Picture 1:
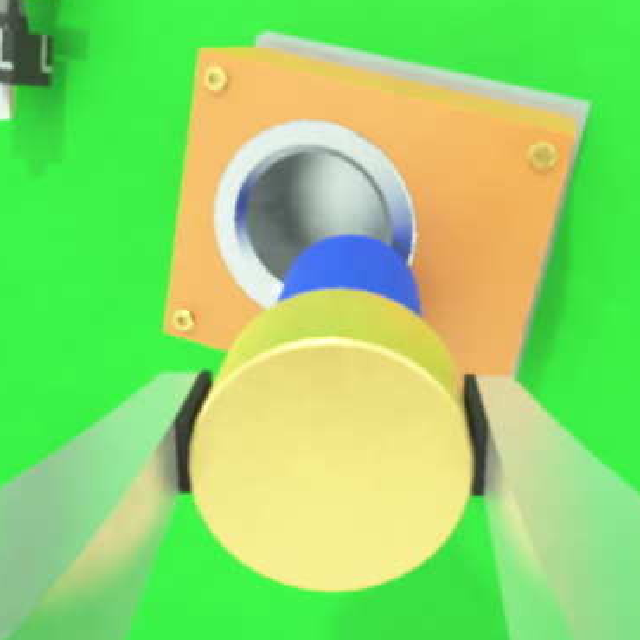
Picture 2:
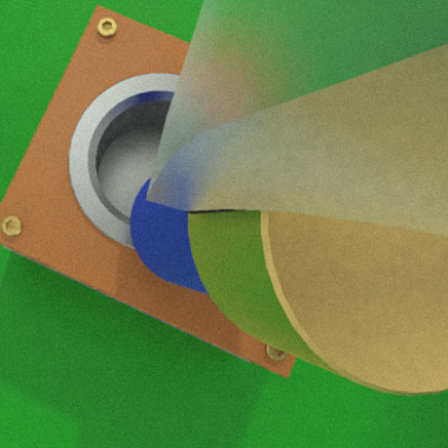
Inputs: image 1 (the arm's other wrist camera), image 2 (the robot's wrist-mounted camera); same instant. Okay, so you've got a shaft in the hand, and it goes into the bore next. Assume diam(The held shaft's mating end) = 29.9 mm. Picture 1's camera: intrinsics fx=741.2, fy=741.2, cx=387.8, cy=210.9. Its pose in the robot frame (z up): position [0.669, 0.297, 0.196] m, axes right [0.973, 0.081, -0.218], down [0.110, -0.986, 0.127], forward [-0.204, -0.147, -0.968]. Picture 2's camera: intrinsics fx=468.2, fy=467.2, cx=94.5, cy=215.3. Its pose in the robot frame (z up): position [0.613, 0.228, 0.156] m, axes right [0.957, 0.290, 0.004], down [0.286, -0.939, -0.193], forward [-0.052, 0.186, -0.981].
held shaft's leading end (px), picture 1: (350, 300)
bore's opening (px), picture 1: (310, 227)
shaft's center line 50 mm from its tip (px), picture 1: (337, 417)
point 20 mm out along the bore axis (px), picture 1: (276, 251)
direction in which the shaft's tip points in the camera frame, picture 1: [-0.01, -0.24, 0.97]
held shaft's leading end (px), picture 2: (189, 224)
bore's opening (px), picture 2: (159, 160)
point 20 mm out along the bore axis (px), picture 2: (169, 139)
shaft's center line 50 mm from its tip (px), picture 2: (331, 220)
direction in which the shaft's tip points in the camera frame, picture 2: [-0.20, 0.03, 0.98]
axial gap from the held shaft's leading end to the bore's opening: 3.8 mm
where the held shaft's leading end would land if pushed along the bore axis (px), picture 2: (186, 225)
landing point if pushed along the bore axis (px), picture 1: (355, 294)
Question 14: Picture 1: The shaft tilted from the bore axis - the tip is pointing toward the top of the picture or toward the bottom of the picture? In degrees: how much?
up, 1 degree
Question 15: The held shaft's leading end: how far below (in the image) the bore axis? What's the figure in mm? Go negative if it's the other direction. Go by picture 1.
+14.9
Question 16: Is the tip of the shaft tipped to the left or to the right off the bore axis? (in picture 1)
left
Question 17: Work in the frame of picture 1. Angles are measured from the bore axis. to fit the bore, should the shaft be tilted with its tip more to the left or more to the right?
right
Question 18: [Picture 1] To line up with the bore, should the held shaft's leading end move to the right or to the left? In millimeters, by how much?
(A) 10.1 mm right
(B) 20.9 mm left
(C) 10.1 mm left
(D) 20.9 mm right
C
